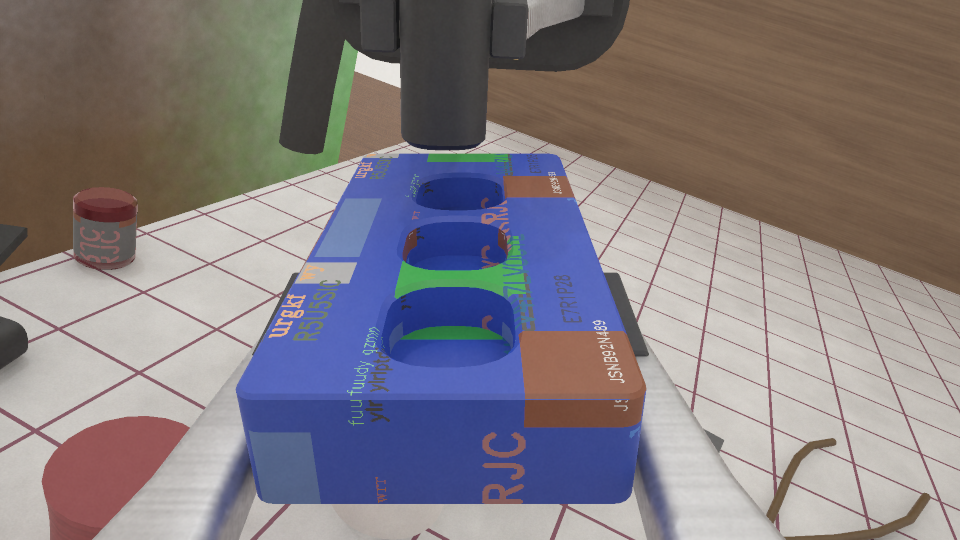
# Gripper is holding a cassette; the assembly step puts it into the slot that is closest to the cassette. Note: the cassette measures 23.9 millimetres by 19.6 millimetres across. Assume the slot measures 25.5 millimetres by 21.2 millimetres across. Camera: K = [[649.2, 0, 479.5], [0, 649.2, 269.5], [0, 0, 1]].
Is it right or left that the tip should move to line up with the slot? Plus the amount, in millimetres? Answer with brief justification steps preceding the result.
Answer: Tip at (442, 138), slot at (460, 190)
Gap along the axis ≈ 13.2 mm
Pushed straight in, it lands at (443, 190)
Its miss has a component of 16.1 px left
Scale that way ≈ 4.04 px/mm
Offset = 16.1 / 4.04 = 4.0 mm
Answer: Right, 4.0 mm
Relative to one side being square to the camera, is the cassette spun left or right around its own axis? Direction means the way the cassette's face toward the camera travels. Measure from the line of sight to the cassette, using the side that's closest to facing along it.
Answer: Right
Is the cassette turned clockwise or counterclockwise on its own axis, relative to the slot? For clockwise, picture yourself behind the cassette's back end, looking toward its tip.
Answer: Counterclockwise
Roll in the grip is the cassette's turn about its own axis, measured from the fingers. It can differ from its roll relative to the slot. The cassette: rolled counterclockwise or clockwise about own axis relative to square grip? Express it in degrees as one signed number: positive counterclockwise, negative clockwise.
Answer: 10
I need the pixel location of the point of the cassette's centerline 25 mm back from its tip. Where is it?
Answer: (444, 26)
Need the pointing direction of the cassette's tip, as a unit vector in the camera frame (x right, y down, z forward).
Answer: [-0.04, 0.89, 0.44]
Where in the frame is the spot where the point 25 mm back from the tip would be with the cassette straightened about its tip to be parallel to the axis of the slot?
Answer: (439, 26)
